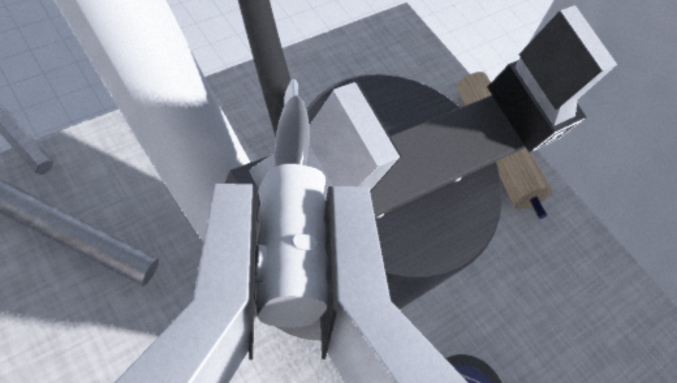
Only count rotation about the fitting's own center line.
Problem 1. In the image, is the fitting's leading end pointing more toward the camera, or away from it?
Away
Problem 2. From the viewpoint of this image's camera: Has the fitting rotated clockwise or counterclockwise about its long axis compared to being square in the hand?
Clockwise
